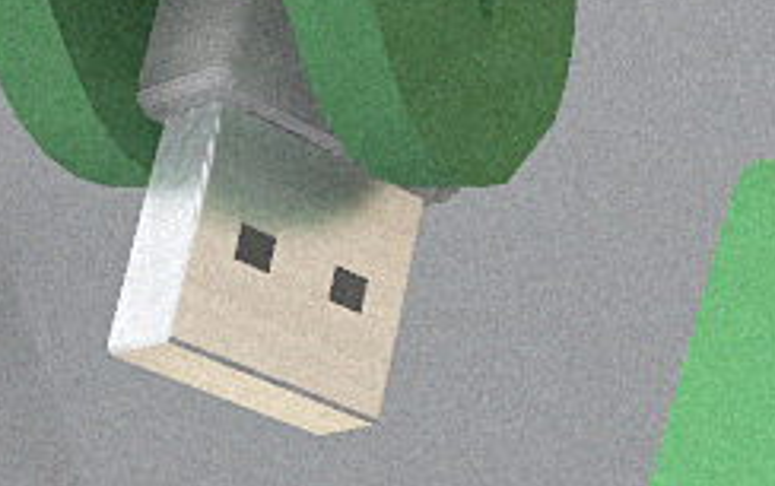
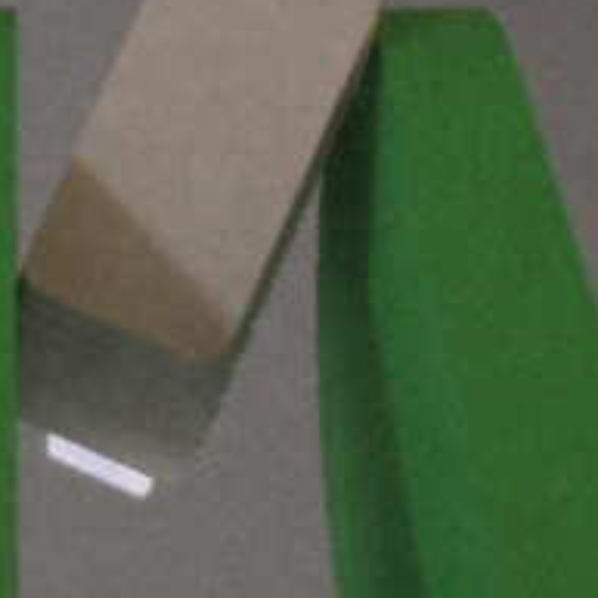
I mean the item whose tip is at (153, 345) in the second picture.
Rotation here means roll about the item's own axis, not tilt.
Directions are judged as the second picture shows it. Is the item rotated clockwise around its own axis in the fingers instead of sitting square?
yes

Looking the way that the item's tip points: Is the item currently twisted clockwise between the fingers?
yes

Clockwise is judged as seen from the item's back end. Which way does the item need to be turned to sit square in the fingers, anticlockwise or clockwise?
anticlockwise

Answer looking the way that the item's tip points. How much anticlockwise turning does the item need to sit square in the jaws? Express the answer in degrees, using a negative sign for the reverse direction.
24.5
